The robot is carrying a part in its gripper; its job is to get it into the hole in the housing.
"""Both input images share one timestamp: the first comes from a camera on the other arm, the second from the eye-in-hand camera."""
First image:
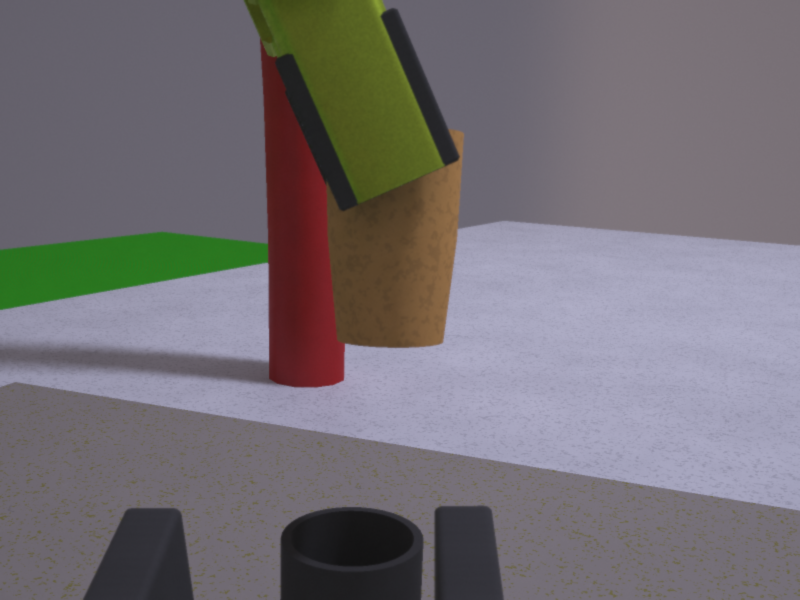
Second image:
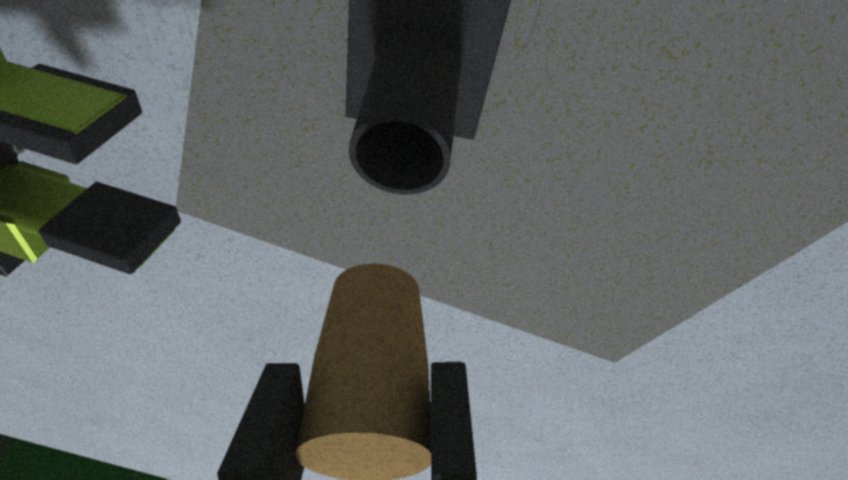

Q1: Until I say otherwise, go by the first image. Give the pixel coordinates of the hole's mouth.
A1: (352, 536)
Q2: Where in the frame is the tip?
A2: (390, 340)
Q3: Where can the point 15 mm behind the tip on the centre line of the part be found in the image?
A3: (391, 261)
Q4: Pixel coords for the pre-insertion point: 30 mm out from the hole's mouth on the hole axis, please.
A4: (355, 392)
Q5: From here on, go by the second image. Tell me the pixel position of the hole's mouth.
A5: (399, 157)
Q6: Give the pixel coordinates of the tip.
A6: (376, 290)
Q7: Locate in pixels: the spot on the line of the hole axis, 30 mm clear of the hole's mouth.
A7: (382, 239)
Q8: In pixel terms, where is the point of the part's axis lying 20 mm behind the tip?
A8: (371, 367)
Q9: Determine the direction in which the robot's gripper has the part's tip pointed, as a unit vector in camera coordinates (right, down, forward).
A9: [0.00, -0.75, 0.66]
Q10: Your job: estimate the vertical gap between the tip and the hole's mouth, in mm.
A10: 40.5 mm
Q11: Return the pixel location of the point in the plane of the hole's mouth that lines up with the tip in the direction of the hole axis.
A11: (399, 174)
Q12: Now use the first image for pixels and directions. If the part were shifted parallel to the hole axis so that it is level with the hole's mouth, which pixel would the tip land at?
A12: (384, 537)
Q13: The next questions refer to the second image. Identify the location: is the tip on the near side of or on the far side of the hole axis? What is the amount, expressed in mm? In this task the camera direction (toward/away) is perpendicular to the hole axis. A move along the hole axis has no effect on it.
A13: far side, 6.2 mm
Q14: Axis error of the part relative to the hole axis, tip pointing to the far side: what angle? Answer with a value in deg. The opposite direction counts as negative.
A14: 1.4
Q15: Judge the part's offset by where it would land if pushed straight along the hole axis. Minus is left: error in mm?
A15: 1.0 mm
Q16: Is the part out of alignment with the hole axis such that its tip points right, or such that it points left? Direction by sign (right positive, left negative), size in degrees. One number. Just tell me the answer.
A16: -5.9
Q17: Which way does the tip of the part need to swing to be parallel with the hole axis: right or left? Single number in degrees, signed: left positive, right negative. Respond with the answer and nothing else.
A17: -5.9
